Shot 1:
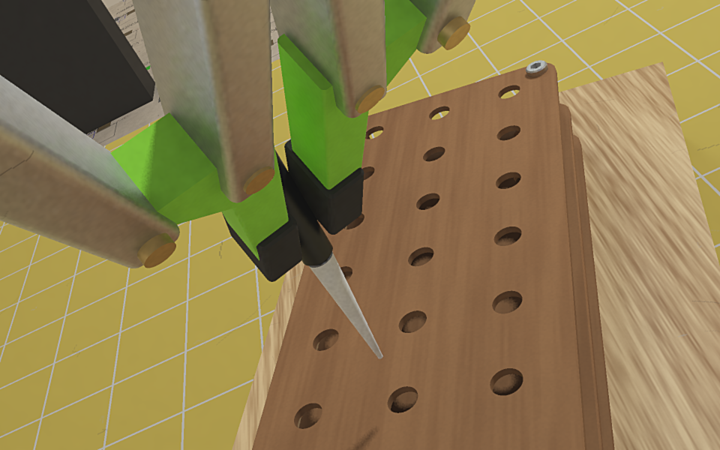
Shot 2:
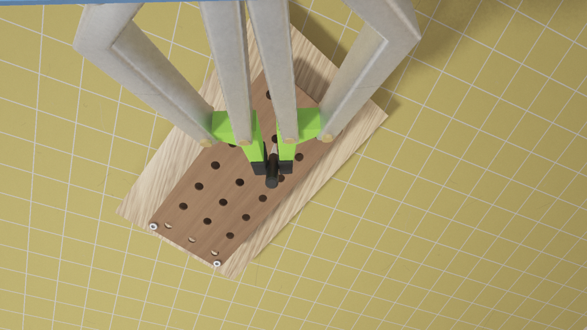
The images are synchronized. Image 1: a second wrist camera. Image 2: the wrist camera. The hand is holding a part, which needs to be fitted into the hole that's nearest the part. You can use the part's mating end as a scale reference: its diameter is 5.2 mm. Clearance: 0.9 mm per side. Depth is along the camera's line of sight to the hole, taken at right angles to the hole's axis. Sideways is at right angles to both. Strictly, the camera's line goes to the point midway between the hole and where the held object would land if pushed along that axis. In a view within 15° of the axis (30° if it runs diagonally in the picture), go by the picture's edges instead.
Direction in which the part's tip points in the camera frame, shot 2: [-0.05, -0.35, 0.93]
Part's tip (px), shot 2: x=274, y=144
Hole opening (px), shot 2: x=275, y=138
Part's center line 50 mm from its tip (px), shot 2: x=272, y=170
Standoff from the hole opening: 1.31 cm
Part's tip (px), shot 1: x=380, y=356
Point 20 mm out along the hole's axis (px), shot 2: x=275, y=146
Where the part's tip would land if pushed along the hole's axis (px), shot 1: x=404, y=396
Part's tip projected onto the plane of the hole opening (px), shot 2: x=275, y=139
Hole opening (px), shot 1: x=402, y=399
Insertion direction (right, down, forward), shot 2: [-0.04, -0.35, 0.93]
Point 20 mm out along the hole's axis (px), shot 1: x=364, y=337
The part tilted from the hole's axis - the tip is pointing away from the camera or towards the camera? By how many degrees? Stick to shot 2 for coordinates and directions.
0 degrees
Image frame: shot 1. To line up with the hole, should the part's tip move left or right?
Left
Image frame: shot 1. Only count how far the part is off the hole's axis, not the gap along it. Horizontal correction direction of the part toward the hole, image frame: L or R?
L
